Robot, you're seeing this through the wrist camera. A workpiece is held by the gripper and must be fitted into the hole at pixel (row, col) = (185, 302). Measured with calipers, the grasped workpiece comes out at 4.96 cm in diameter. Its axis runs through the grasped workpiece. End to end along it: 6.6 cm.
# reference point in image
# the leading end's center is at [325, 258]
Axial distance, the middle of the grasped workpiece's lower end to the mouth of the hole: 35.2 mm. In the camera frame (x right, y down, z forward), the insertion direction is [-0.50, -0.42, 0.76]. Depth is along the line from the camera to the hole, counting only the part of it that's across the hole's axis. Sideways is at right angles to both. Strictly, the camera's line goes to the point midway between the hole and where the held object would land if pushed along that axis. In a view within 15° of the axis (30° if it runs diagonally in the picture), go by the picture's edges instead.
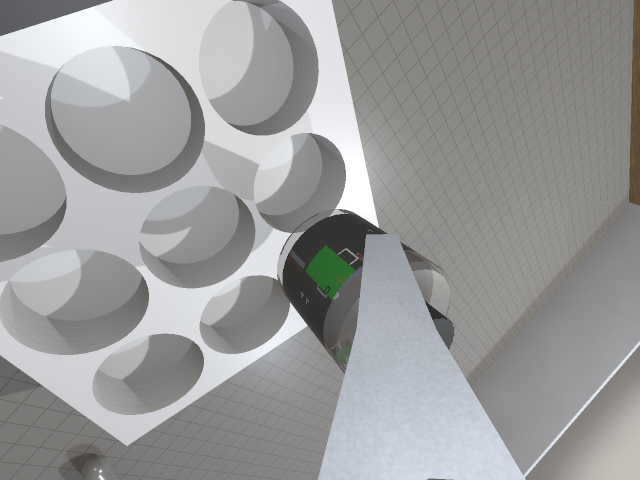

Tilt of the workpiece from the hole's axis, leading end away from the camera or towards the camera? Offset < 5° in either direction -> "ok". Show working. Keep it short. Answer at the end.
If it were straight, the workpiece would be seen about 43° from end-on
It's seen about 42° from end-on
Its back end leans 43 - 42 = 1° towards the camera, so its leading end points away from the camera
Answer: ok
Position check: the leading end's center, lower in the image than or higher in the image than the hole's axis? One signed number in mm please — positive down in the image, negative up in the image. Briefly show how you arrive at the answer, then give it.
Leading end at [325, 258], hole at [302, 185]
Gap along the axis ≈ 35.2 mm
Pushed straight in, it lands at [291, 227]
Its miss has a component of 39.7 px down in the image
Scale that way ≈ 1.9 px/mm
Offset = 39.7 / 1.9 = 20.9 mm
Answer: 20.9
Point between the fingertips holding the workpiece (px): [379, 303]
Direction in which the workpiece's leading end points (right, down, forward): [-0.48, -0.41, 0.78]
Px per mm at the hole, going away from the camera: 1.6
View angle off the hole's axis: 33°
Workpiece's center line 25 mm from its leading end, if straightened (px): [356, 286]
